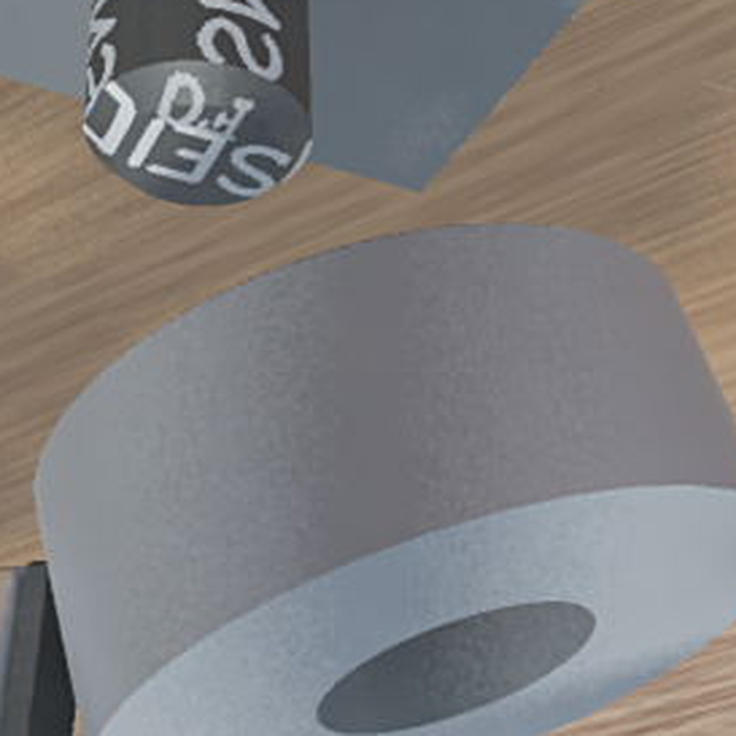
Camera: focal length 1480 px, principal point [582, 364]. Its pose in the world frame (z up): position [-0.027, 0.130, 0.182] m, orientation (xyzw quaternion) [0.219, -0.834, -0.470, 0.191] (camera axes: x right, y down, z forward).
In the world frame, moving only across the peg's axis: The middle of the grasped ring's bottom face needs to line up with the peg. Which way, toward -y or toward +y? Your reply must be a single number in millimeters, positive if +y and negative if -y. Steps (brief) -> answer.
Move to the right ≈ -11.3 mm, along [-0.91, -0.41, 0.00]
Move away from the viewer ≈ -1.3 mm, along [-0.41, 0.91, 0.00]
y: -11.3 × -0.41 + -1.3 × 0.91 = 3.4 mm
=> 3.4
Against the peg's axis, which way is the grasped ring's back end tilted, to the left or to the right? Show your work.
Leading end at [377, 428]
10 mm back along its center line: [422, 563]
If it were straight, that would be at [384, 571]
The difference has a component of 38.5 px to the right
At about 16.25 px/mm, that's 38.5 / 16.25 = 2.4 mm
Its back end leans asin(2.4 / 10) = 14° that way, so its leading end points to the left
=> right
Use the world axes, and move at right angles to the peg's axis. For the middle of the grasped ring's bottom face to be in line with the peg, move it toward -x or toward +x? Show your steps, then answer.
Move to the right ≈ -11.3 mm, along [-0.91, -0.41, 0.00]
Move away from the viewer ≈ -1.3 mm, along [-0.41, 0.91, 0.00]
x: -11.3 × -0.91 + -1.3 × -0.41 = 10.8 mm
=> +x
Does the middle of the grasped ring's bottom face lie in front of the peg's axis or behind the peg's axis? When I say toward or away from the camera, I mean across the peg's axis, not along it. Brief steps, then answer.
Leading end at [377, 428], peg at [200, 158]
Gap along the axis ≈ 20.8 mm
Pushed straight on, it lands at [363, 170]
Its miss has a component of 11.5 px away from the viewer
Scale that way ≈ 8.67 px/mm
Offset = 11.5 / 8.67 = 1.3 mm
=> behind
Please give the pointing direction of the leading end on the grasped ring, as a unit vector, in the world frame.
[0.20, 0.13, -0.97]
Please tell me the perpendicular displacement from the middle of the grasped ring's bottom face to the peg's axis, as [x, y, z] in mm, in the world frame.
[10.9, 3.4, 0.0]
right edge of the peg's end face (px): [284, 158]
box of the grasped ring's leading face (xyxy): [34, 220, 679, 585]
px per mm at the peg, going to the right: 14.8
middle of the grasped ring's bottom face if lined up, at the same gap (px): [196, 423]
